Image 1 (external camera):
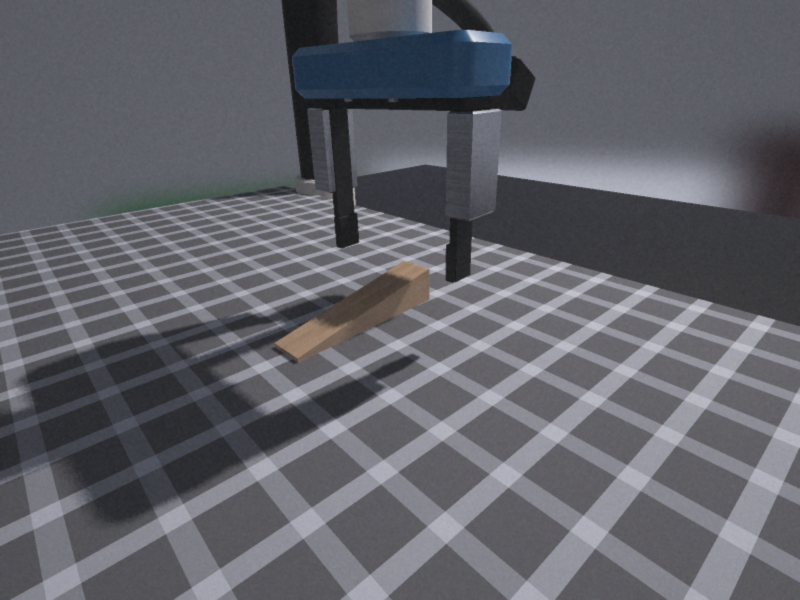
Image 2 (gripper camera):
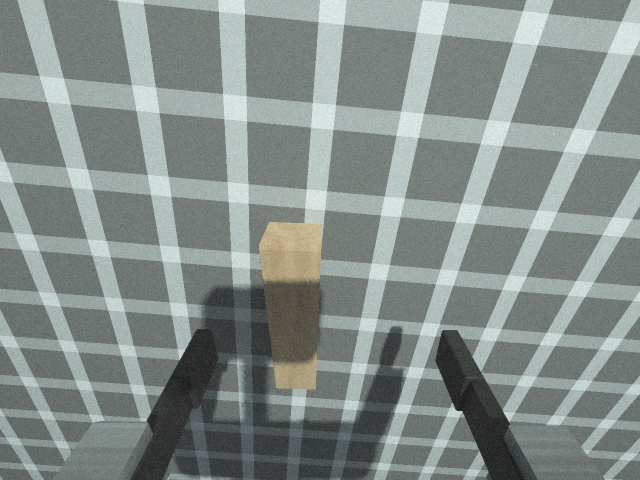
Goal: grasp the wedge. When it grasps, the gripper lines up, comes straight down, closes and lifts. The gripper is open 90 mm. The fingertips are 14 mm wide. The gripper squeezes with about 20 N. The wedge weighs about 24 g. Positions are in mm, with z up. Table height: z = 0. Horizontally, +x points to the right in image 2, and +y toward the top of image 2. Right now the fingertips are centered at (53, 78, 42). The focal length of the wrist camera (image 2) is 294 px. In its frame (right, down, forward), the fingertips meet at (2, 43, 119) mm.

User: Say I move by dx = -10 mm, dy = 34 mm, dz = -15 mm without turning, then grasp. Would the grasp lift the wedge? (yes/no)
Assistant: no

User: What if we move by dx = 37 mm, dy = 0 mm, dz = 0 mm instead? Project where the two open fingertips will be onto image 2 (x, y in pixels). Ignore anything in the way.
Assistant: (306, 345) and (531, 346)

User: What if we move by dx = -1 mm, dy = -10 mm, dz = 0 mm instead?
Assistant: (216, 361) and (431, 362)

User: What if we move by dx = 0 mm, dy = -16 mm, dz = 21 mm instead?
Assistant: (203, 420) and (450, 422)

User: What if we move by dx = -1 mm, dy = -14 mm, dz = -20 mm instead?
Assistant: (232, 334) and (416, 334)

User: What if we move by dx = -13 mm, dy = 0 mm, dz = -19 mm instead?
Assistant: (200, 313) and (395, 313)
